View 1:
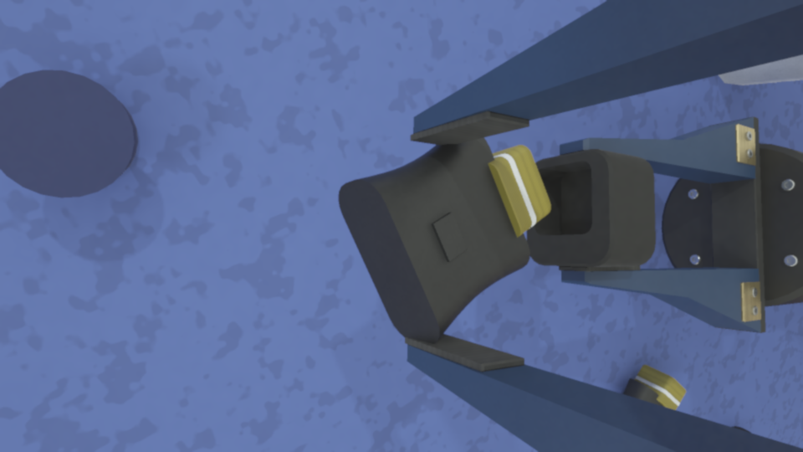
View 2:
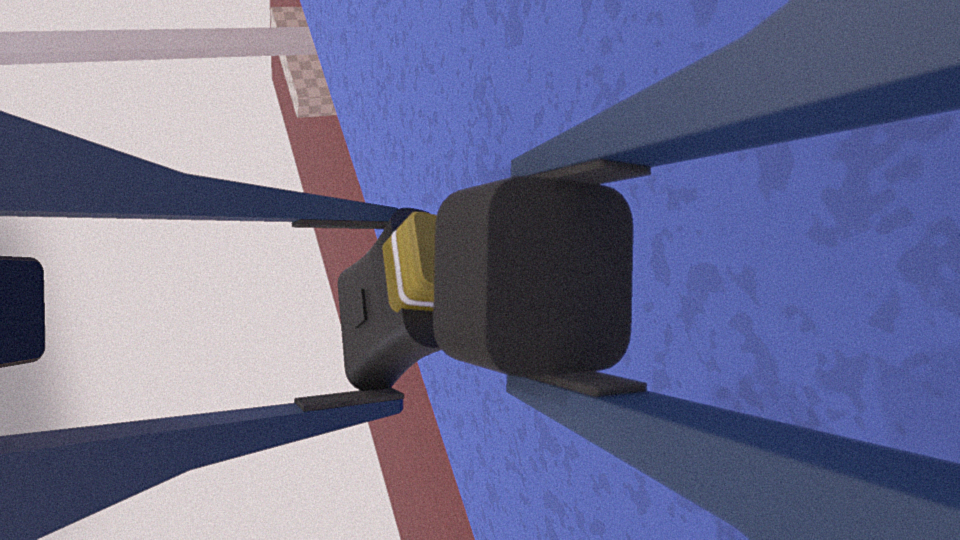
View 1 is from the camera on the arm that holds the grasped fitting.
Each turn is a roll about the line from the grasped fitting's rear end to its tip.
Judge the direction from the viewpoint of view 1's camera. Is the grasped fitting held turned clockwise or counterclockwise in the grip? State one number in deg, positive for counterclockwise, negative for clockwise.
8
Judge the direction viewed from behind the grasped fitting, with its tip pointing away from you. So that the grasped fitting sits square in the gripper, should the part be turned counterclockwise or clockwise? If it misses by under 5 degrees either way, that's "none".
Clockwise
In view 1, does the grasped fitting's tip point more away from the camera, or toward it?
Away
